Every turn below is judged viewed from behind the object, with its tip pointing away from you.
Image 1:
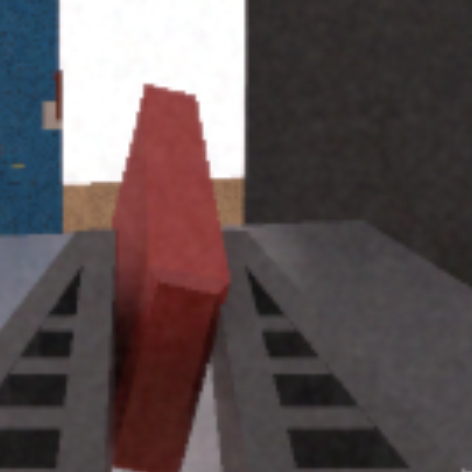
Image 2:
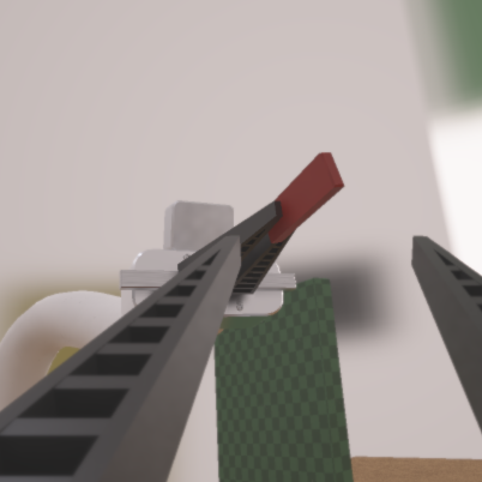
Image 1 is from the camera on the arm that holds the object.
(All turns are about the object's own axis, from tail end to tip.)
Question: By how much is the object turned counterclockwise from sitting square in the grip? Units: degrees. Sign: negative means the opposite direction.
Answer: -13
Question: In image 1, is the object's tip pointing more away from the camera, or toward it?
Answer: Away
